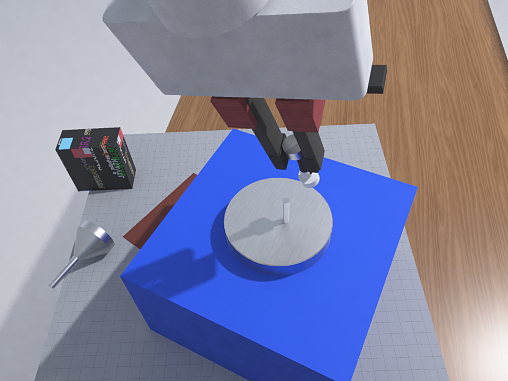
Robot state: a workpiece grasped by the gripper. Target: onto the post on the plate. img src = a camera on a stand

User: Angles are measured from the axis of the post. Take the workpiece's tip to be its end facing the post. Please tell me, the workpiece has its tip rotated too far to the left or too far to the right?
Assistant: Too far to the right.

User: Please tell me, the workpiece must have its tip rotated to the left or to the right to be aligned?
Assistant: To the left.

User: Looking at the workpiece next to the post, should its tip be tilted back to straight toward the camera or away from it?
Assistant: Its tip should be tilted back toward the camera.

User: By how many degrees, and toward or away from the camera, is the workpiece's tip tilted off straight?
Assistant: 16 degrees, away from the camera.

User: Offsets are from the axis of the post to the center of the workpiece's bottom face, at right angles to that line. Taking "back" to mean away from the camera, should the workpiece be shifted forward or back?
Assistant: forward

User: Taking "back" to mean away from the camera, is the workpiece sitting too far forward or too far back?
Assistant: too far back

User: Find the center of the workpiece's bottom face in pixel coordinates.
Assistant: [310, 179]

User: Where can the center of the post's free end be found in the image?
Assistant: [286, 200]

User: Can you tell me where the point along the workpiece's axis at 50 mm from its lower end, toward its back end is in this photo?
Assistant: [296, 150]

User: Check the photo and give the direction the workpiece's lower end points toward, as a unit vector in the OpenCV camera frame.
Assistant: [0.31, 0.40, 0.86]

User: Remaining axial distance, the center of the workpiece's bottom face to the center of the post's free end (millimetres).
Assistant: 15.7 mm

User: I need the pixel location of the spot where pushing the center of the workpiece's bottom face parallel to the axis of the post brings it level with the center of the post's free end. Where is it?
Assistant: [308, 191]
